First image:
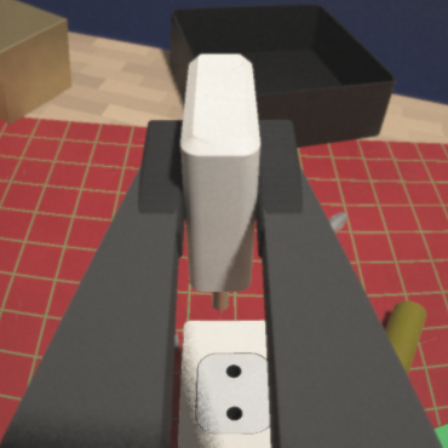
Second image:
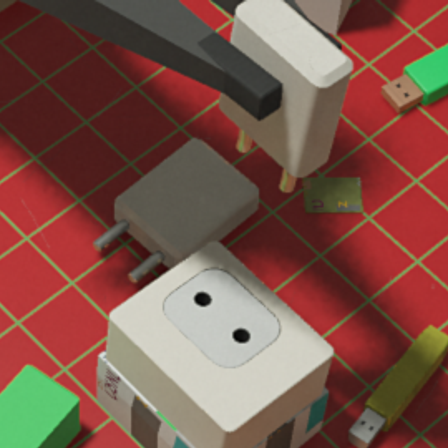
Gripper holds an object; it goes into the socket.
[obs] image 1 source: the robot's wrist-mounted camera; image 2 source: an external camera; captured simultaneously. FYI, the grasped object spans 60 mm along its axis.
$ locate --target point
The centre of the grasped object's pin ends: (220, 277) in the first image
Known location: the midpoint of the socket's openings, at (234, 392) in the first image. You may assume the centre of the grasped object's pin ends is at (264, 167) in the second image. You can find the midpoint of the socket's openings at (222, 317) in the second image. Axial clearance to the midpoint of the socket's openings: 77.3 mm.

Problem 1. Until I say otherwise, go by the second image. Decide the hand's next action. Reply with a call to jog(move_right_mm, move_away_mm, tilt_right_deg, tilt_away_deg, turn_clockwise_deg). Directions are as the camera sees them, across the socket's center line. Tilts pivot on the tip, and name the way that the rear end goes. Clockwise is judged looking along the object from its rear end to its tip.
jog(-3.9, -3.8, -1, 1, 0)

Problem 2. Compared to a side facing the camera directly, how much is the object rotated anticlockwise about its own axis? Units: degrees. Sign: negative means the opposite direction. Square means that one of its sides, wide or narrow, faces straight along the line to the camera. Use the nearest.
-36

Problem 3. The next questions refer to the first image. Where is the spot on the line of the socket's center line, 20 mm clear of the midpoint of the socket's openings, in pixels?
(235, 370)

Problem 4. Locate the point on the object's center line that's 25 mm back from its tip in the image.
(220, 214)

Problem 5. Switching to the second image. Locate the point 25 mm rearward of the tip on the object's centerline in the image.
(276, 115)

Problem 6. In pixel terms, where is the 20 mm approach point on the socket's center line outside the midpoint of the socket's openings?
(228, 283)

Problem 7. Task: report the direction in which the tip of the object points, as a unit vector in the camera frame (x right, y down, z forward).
[-0.12, 0.51, 0.85]

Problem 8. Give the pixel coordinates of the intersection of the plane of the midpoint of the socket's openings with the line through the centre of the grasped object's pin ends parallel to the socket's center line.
(235, 310)

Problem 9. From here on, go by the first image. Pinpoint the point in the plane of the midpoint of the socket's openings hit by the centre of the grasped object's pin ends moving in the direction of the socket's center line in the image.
(220, 390)
